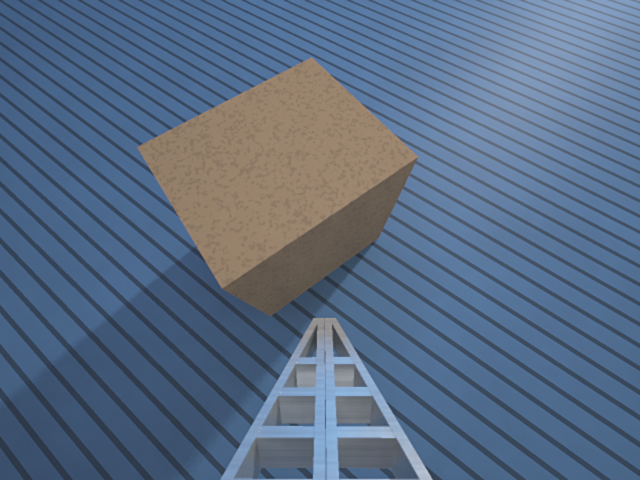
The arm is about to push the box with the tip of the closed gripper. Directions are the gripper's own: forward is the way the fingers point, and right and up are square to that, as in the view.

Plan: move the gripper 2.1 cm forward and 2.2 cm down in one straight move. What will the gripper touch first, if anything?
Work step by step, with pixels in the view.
Path of the gripper's tip: (324, 328) to (324, 332)
Height above the table: 8.3 cm to 5.2 cm
Nothing is in the way.
Answer: Nothing
